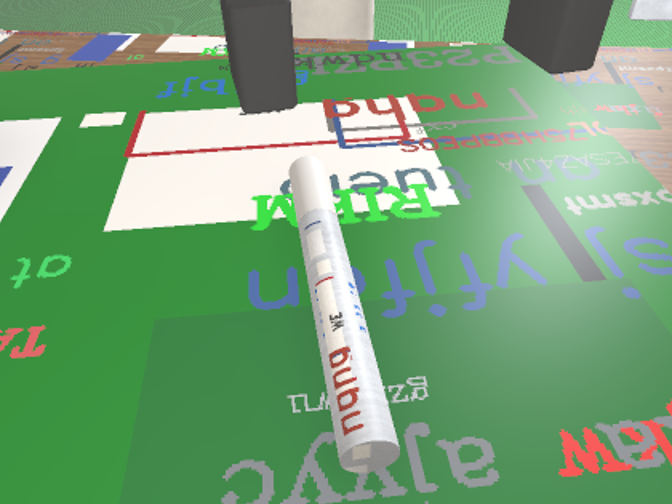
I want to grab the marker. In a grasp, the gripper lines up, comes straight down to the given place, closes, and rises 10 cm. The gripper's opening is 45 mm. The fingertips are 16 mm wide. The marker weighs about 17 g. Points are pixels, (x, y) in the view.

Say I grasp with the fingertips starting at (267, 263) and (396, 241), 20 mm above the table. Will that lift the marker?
No.
